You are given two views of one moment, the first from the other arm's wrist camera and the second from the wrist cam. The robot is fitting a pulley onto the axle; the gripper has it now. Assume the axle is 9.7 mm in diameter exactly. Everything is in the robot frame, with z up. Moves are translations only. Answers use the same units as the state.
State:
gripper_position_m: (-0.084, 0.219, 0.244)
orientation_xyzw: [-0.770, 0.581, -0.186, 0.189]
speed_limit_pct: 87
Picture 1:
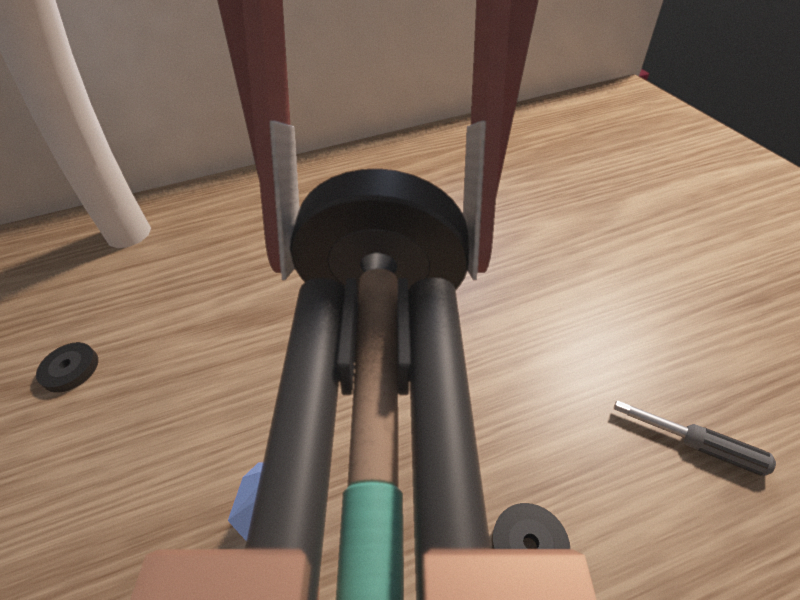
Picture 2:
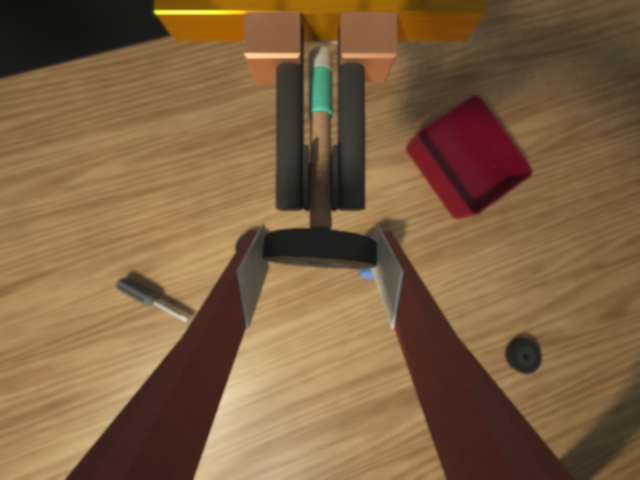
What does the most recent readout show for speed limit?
87%
